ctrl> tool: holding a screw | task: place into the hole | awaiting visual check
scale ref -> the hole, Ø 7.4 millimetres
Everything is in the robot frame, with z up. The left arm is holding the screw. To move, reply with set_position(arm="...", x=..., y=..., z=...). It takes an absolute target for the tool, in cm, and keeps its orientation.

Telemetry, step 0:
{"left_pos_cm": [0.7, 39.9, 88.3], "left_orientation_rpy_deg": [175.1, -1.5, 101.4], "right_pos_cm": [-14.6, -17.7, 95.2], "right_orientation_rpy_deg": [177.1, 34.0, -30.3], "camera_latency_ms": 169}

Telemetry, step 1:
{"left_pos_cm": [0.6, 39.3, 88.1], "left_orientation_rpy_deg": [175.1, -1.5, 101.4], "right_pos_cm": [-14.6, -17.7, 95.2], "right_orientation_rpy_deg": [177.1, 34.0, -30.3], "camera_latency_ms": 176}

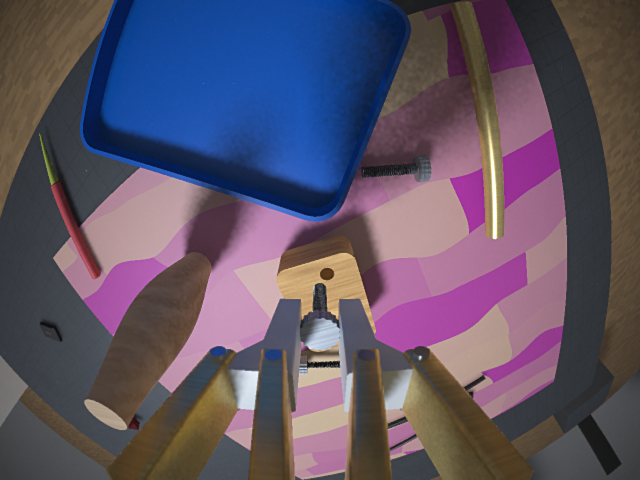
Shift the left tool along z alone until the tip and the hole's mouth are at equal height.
set_position(arm="left", x=0.6, y=39.3, z=86.4)
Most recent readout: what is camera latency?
176 ms
